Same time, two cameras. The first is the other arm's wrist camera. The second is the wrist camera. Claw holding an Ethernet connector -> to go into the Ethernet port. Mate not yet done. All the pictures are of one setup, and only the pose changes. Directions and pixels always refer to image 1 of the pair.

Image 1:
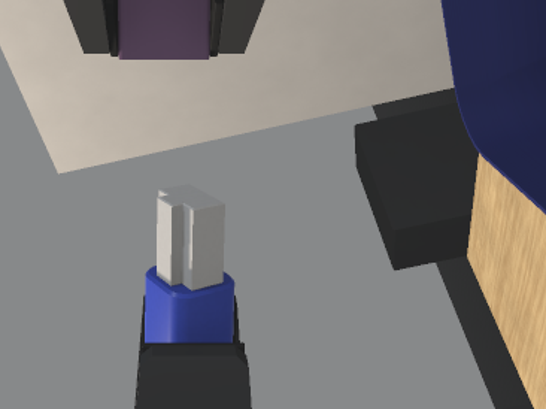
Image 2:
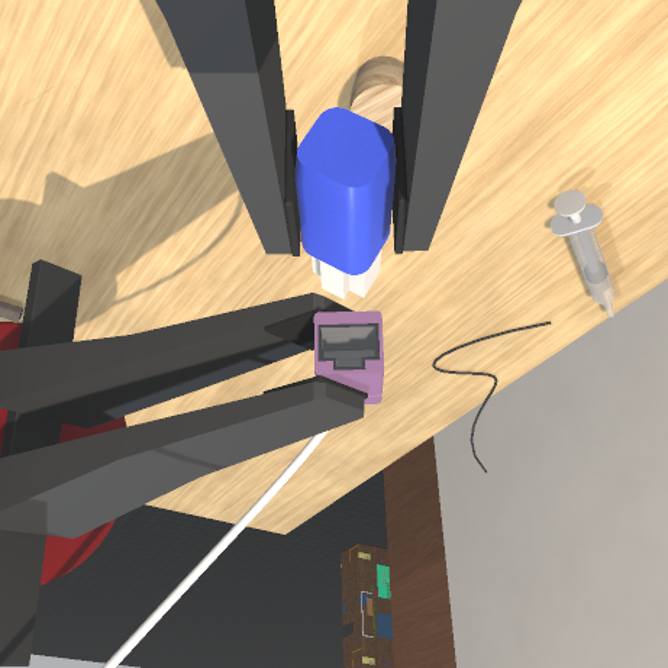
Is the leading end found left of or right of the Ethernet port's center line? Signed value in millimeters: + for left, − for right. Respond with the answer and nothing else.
-4.8
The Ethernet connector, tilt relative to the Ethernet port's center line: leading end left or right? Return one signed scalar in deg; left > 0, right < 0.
-1
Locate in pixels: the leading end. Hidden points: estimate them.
(191, 195)
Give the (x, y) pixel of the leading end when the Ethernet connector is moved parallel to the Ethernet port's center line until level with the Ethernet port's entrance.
(192, 51)
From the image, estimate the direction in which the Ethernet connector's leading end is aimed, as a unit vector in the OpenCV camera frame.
[0.01, -0.98, -0.19]

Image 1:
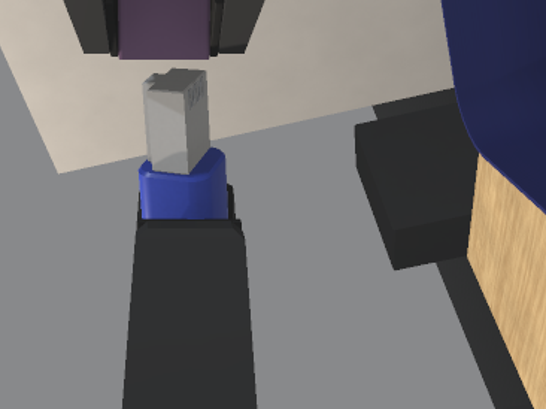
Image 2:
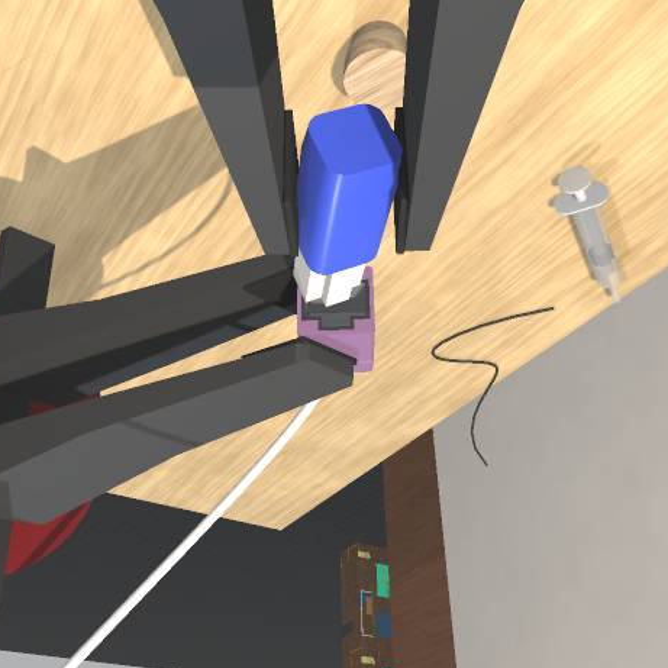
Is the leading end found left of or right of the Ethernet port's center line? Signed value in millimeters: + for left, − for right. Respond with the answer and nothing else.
-2.2
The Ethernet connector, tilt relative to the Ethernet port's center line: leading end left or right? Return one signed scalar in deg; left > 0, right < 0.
4
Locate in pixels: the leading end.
(177, 79)
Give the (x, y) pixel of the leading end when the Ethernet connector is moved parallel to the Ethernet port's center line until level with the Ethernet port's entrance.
(177, 53)
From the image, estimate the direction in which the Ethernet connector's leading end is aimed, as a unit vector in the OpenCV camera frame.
[-0.06, -0.95, -0.31]

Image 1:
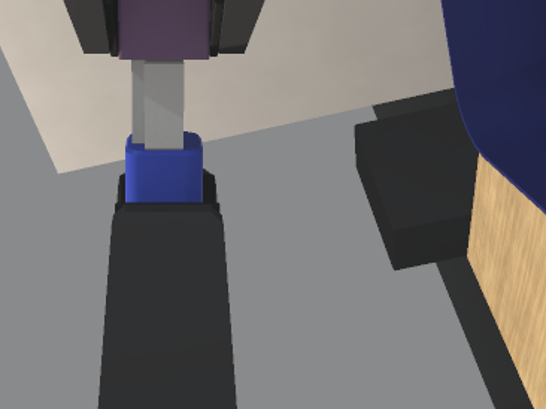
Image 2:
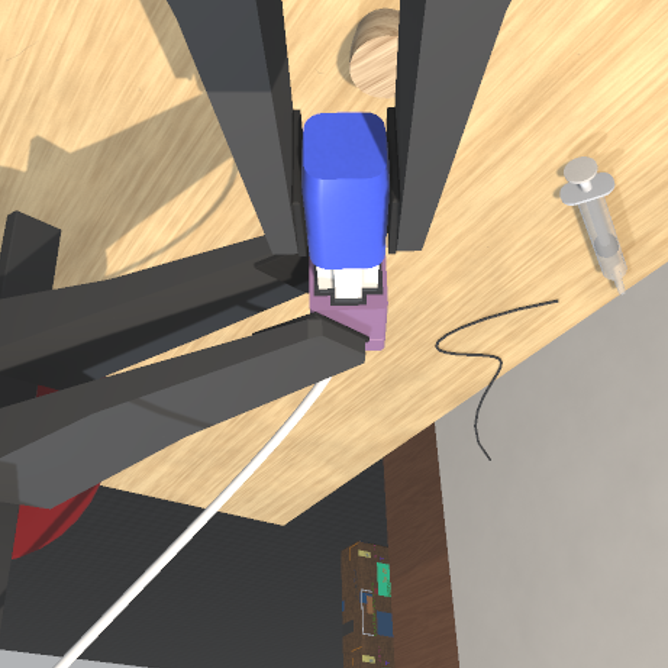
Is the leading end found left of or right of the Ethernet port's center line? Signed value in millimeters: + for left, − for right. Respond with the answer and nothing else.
0.0
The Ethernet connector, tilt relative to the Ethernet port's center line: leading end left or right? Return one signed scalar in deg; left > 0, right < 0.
0
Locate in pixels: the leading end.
(164, 56)
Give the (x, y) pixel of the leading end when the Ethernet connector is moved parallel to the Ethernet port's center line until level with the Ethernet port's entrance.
(164, 51)
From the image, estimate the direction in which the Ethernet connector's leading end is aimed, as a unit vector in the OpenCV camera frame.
[0.00, -0.98, -0.18]
